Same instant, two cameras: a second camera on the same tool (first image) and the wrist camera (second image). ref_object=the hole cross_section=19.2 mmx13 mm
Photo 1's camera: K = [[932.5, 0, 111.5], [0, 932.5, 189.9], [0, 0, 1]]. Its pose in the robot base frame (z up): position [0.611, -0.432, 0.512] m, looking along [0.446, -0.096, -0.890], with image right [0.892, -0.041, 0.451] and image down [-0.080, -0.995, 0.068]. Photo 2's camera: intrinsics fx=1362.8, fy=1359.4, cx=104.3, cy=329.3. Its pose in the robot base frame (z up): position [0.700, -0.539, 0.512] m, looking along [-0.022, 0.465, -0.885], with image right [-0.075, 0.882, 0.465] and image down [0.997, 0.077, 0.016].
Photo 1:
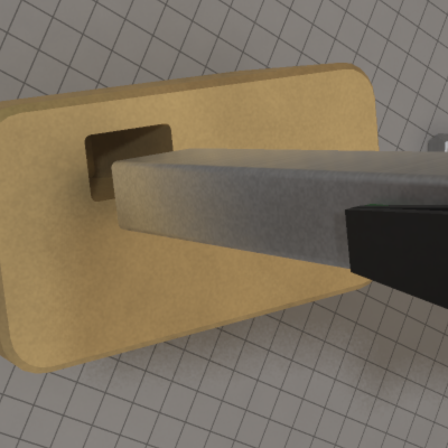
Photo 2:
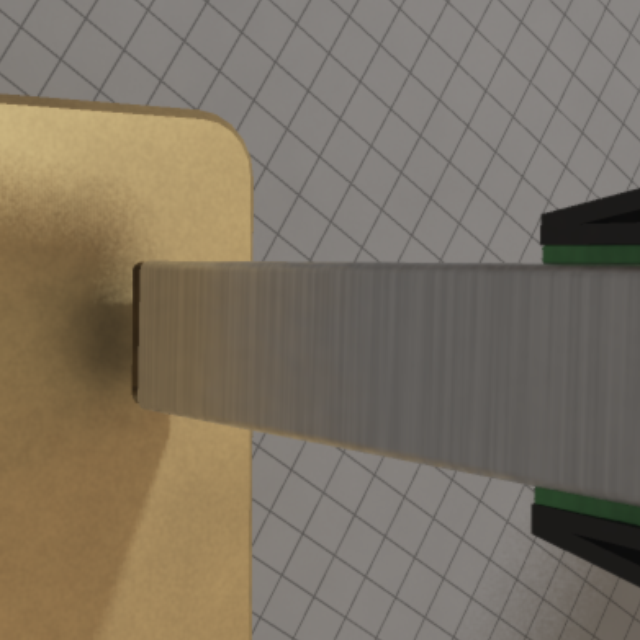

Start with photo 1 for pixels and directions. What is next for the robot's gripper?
Move the gripped object 4.4 mm up in the image and 1.2 mm toward the camera. Then slide it straight in.
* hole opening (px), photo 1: [131, 162]
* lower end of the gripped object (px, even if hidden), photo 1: [155, 187]
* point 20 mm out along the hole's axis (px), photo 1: [184, 166]
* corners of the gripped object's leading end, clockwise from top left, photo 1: [114, 167], [189, 154], [195, 207], [120, 222]
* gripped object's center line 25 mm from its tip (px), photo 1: [234, 194]
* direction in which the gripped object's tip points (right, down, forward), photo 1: [-0.48, -0.05, 0.88]
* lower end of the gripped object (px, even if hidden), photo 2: [177, 334]
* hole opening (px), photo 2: [174, 332]
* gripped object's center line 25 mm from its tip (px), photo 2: [292, 345]
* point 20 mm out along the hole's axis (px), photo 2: [256, 335]
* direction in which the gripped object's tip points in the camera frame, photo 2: [-0.48, -0.05, 0.88]
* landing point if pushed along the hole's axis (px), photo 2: [144, 333]
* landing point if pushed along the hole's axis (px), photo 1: [134, 185]

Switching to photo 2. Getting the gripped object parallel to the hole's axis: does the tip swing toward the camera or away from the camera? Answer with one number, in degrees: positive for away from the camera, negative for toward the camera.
0.9

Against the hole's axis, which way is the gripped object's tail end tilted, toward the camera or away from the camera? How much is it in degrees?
away, 0.9 degrees
